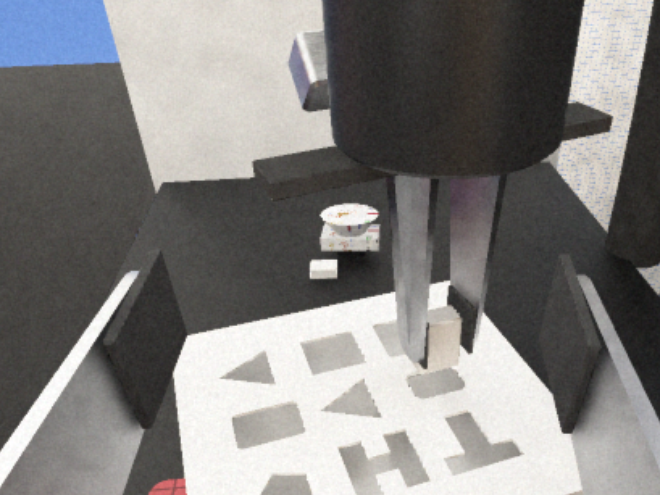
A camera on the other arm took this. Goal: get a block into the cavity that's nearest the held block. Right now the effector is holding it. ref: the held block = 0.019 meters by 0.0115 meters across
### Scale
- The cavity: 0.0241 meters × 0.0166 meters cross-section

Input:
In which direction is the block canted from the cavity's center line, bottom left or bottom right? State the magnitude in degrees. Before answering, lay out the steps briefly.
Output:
Bottom at (434, 363)
20 mm back along its center line: (436, 327)
If it were straight, that would be at (436, 327)
The difference has a component of 0.0 px right
At about 2.4 px/mm, that's 0.0 / 2.4 = 0.0 mm
Its top leans asin(0.0 / 20) = 0° that way
Final answer: 0°
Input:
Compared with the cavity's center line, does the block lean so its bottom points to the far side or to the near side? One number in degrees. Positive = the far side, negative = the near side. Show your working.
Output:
If it were straight, the block would be seen about 50° from end-on
It's seen about 50° from end-on
Its top leans 50 - 50 = 0°
Final answer: 0
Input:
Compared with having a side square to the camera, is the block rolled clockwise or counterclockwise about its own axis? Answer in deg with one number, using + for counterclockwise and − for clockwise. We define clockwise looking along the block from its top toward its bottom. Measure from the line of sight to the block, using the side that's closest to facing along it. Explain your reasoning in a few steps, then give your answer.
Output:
Across its bottom, its midline runs from (416, 368) to (452, 359)
Square to the camera, that would run from (415, 362) to (454, 364)
So it's rolled about 24° counterclockwise
Final answer: 24
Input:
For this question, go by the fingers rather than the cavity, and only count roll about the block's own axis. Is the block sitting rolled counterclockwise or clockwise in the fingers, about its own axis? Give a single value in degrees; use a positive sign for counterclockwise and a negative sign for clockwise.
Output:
-6
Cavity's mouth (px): (436, 381)
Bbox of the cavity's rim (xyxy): [404, 363, 468, 399]
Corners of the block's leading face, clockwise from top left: (412, 361), (448, 352), (457, 365), (421, 374)
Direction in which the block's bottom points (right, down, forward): [0.01, 0.79, 0.62]
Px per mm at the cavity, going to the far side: 1.5
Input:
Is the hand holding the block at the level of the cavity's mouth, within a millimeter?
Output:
No
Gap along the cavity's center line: 10.5 mm
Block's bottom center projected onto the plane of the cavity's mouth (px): (434, 381)
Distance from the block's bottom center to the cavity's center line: 1.0 mm
